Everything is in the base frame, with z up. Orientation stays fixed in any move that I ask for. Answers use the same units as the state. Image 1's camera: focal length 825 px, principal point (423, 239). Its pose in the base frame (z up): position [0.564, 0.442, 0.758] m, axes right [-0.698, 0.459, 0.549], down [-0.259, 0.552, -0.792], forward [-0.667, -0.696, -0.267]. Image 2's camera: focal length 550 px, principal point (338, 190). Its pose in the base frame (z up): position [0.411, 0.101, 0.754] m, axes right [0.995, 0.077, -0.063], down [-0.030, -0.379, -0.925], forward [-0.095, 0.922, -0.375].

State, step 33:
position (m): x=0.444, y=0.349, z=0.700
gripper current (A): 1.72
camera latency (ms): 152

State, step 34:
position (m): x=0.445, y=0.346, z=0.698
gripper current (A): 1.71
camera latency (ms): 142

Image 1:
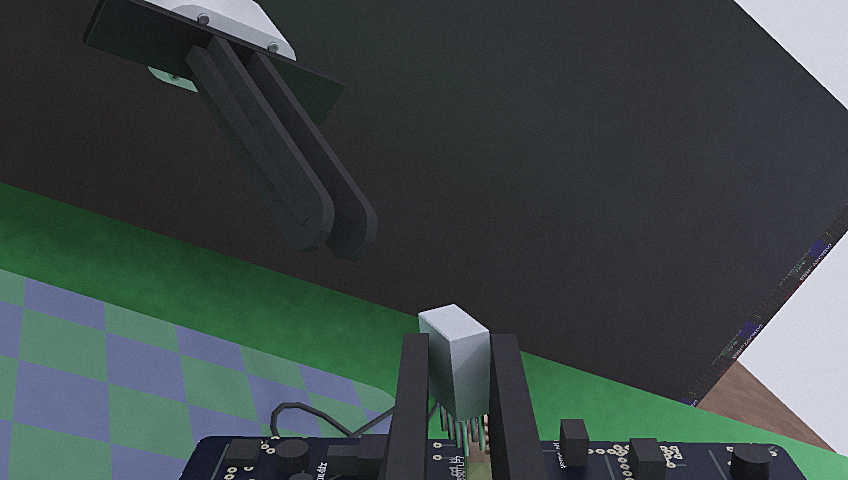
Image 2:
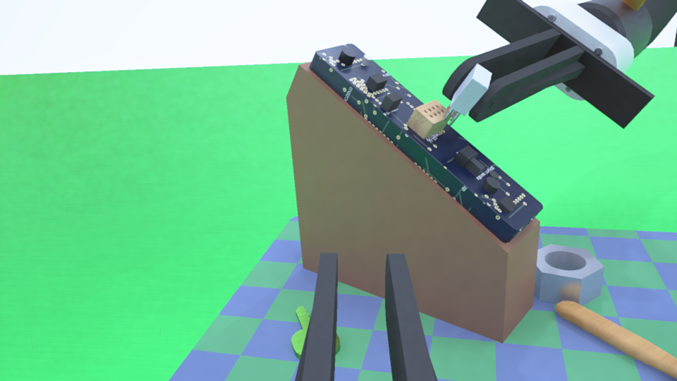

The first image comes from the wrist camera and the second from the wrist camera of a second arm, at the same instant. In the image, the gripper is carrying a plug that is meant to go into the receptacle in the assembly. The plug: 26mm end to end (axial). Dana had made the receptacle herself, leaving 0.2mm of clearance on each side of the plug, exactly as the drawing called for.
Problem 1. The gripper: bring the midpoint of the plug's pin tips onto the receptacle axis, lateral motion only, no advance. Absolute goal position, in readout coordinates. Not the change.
x=0.439, y=0.347, z=0.701
